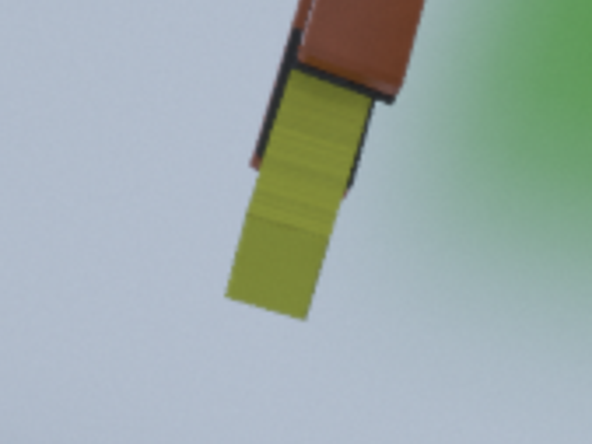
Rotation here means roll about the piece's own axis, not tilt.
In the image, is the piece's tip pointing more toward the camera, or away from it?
Toward
